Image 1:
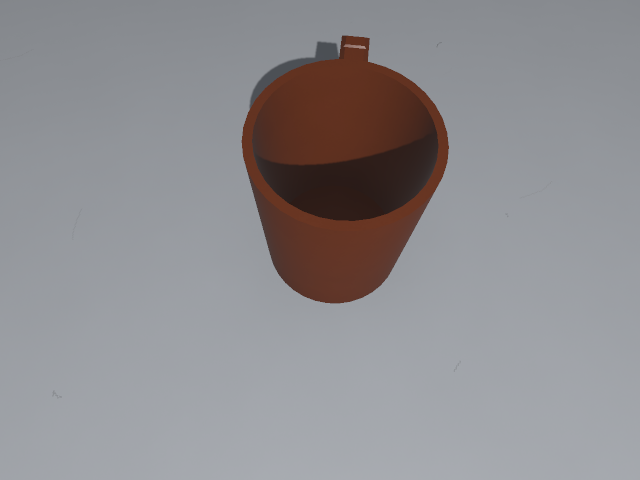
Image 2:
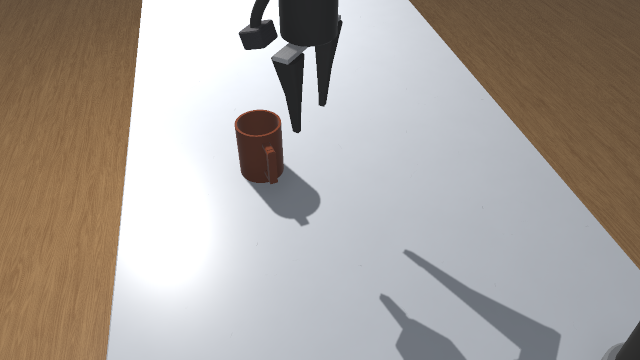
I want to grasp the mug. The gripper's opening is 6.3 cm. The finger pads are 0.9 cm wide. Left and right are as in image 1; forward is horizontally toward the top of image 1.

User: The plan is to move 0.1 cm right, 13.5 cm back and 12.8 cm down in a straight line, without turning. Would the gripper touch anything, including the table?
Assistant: Yes
